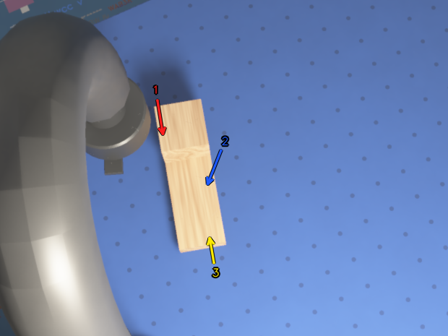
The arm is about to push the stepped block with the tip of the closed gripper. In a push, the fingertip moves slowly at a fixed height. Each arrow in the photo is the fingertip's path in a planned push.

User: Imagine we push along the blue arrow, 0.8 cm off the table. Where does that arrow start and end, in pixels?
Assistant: From (221, 150) to (207, 183)

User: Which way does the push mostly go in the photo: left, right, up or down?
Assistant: down

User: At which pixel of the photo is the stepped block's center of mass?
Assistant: (187, 159)

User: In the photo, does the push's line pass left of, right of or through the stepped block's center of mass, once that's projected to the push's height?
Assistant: Right of it

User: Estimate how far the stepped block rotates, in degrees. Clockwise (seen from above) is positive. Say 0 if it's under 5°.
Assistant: 10
